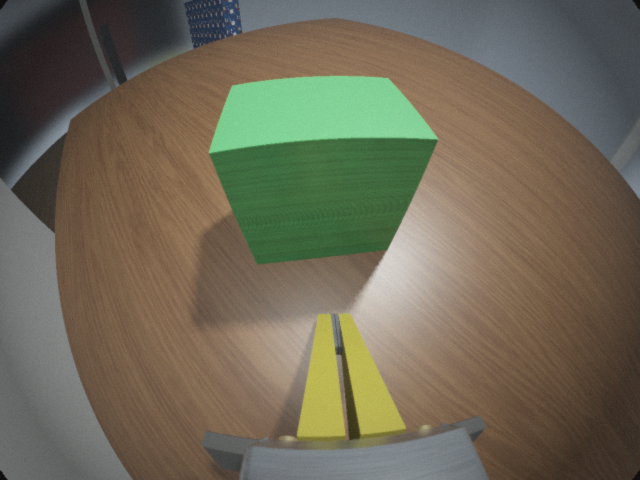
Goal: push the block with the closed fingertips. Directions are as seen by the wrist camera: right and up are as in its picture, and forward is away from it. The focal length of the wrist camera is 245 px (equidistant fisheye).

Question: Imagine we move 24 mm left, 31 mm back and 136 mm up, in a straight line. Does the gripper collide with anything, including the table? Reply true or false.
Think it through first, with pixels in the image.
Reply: Path of the gripper's tip: (334, 317) to (288, 58)
Height above the table: 4 mm to 101 mm
After 52 mm, a finger hits the block at (302, 221).
Answer: true
